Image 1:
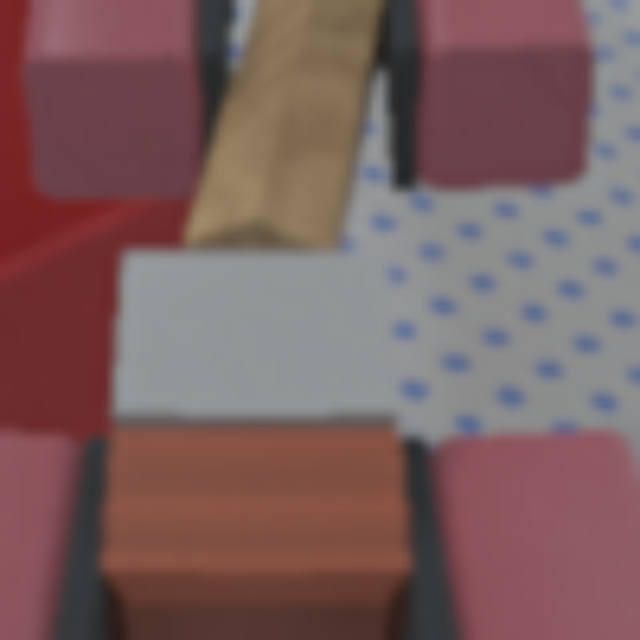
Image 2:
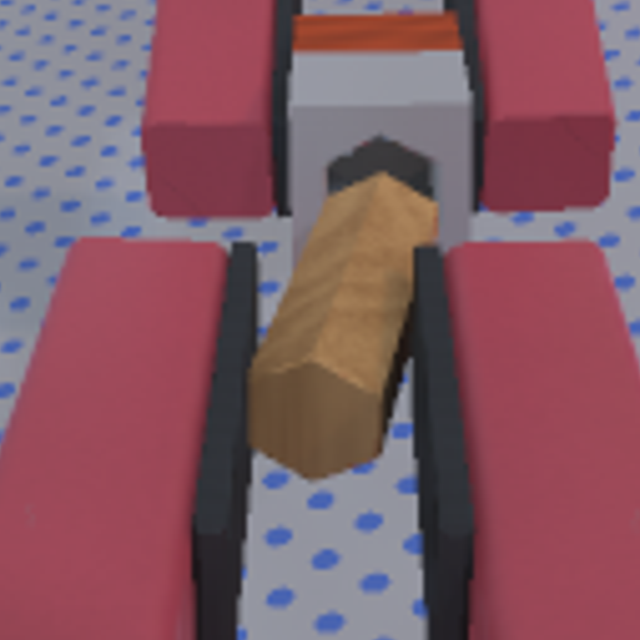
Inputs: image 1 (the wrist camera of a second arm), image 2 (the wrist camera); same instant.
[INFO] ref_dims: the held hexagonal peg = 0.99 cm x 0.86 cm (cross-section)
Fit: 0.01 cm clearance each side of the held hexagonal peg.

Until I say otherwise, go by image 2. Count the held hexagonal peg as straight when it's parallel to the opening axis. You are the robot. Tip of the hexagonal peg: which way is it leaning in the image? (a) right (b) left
a

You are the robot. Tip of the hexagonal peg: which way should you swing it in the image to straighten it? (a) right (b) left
b
